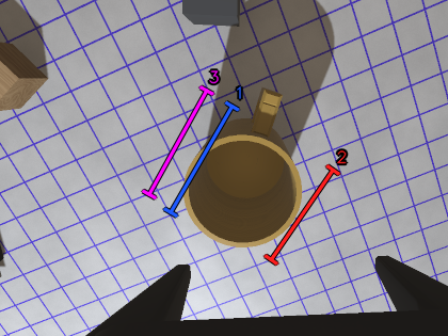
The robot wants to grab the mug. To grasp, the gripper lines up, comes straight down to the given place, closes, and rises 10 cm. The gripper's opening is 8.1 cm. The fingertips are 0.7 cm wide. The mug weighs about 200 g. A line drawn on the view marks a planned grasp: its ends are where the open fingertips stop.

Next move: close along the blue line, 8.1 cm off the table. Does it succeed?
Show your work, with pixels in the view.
Open fingertips: (170, 212) and (232, 106)
Way in: clear.
The fingers overlap it by 0.8 cm from their tips.
They only catch its edge, so the first finger pushes it aside.
Answer: No
